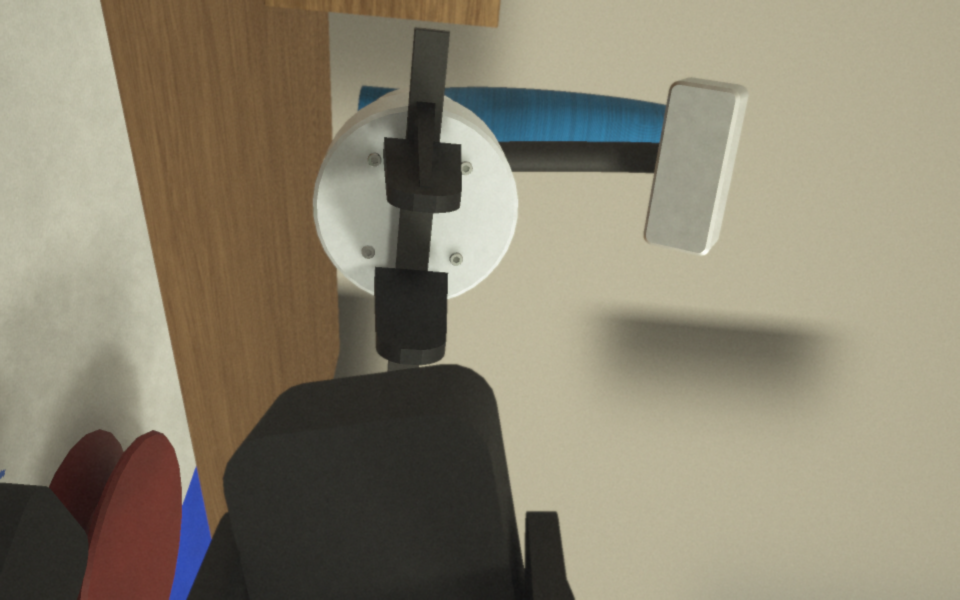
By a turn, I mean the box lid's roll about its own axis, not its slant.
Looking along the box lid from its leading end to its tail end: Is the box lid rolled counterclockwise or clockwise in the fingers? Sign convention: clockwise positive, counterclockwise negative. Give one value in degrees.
9

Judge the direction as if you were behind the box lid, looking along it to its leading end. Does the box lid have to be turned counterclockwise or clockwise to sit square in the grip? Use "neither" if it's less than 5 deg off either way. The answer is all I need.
clockwise
